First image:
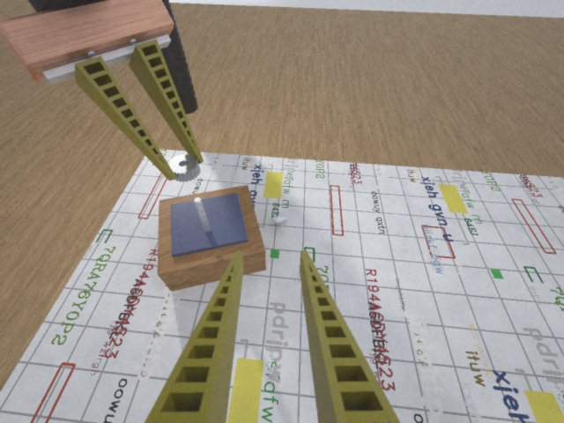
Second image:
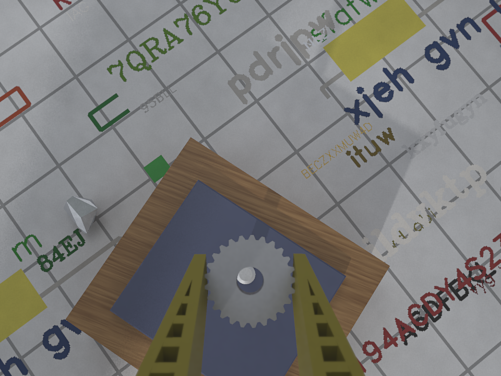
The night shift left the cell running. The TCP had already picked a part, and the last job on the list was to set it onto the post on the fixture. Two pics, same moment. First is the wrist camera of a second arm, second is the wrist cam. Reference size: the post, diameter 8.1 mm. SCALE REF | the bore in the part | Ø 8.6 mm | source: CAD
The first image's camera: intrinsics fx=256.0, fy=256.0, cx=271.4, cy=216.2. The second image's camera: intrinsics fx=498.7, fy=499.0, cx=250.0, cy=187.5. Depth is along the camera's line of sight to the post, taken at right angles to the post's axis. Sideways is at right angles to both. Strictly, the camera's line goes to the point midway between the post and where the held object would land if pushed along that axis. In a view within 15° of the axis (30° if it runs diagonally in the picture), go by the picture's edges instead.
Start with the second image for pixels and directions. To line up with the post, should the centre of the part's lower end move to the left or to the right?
left
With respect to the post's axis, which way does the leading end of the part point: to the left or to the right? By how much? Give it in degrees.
0°
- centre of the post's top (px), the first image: (197, 199)
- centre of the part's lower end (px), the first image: (186, 172)
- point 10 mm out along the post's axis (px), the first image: (195, 193)
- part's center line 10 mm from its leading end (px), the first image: (183, 164)
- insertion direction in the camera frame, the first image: [-0.01, 0.61, 0.79]
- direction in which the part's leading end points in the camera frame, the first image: [-0.01, 0.61, 0.79]
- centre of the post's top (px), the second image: (245, 274)
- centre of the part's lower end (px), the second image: (250, 279)
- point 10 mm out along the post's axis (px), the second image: (245, 275)
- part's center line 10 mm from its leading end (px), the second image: (250, 280)
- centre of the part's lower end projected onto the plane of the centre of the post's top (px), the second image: (249, 275)
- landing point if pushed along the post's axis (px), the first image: (195, 200)
